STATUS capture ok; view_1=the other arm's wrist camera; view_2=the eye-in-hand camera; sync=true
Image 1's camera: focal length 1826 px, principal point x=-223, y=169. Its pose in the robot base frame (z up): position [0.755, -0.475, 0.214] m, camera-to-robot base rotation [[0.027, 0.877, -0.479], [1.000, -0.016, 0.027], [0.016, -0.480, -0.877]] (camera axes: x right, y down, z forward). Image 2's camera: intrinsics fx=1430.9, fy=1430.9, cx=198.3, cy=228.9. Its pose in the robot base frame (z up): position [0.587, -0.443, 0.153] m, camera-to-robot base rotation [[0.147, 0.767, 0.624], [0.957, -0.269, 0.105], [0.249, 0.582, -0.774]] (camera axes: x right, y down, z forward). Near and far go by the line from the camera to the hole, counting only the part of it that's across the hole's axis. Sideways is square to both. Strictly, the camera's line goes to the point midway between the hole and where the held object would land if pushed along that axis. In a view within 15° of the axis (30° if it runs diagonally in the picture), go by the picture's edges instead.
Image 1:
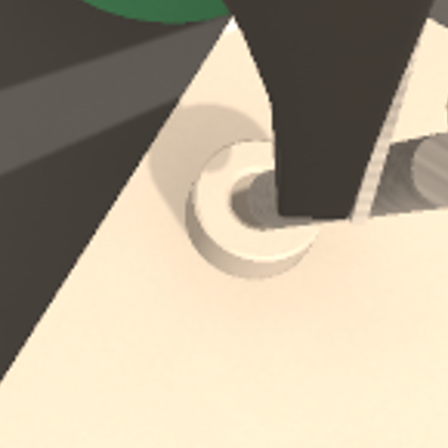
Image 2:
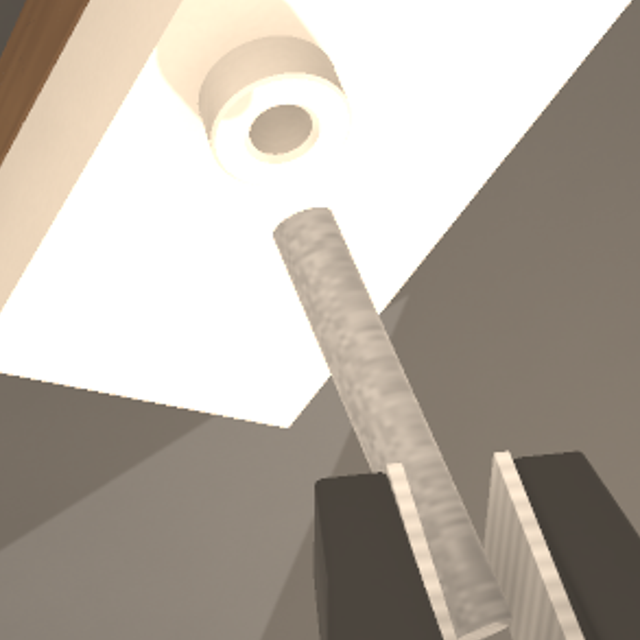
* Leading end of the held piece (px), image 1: x=276, y=198
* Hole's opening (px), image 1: x=260, y=198
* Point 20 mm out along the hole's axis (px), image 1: x=298, y=122
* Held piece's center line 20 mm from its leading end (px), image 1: x=353, y=185
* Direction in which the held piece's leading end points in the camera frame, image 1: [-0.07, 0.07, 0.99]
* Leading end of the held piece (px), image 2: x=302, y=225
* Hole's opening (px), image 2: x=282, y=134
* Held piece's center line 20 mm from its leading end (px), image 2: x=386, y=417
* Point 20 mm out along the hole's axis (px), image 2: x=335, y=282
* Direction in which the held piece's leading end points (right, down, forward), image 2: [-0.33, -0.83, 0.44]
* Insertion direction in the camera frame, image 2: [-0.19, -0.68, 0.71]
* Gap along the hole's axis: 9.0 mm
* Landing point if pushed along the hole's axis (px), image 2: x=280, y=162
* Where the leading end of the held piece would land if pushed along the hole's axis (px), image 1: x=260, y=229
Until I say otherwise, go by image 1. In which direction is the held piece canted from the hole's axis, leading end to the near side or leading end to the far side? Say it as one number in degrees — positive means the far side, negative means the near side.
+12
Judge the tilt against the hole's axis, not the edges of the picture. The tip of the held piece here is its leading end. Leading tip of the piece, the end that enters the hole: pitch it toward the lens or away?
Toward the lens
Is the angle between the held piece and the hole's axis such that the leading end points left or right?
Left
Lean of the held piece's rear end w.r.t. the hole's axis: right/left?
Right
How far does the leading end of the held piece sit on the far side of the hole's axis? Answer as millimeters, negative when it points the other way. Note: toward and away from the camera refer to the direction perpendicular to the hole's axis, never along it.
-3.3
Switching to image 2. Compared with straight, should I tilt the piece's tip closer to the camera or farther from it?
Farther from the camera.
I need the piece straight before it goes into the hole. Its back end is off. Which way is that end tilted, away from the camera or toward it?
Away from the camera.
